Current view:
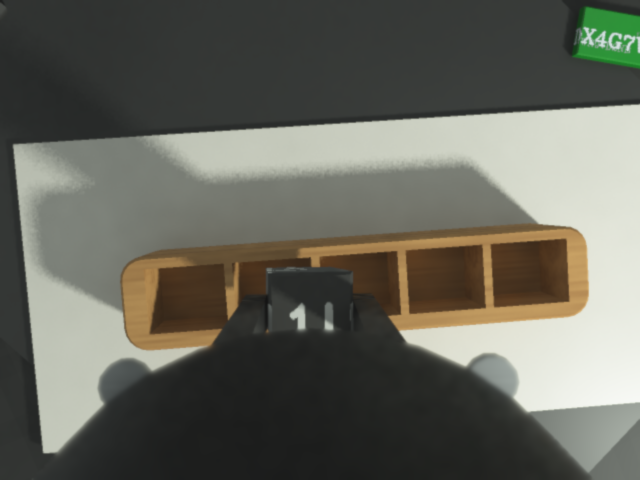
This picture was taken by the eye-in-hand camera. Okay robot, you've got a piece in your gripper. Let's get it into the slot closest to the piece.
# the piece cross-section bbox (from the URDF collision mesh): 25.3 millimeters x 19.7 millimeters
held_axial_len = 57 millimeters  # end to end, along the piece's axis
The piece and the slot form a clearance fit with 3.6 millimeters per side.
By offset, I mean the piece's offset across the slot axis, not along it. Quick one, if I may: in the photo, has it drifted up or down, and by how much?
Up, 2 mm
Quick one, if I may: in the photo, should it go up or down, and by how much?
Down, 2 mm
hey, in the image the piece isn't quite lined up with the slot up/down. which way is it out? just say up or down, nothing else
up
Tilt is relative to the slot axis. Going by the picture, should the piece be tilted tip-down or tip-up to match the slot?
tip-up
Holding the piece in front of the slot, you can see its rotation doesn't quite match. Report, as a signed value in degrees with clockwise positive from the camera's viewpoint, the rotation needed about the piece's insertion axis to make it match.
-3 degrees
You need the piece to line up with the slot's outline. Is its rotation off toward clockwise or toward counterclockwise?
It's off toward clockwise.
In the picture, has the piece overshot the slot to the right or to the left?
It has overshot to the right.
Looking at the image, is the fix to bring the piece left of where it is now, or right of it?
The fix is to bring it left.
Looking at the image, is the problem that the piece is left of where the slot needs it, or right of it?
It's right of it.
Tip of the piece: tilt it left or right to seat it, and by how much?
Right by 3°
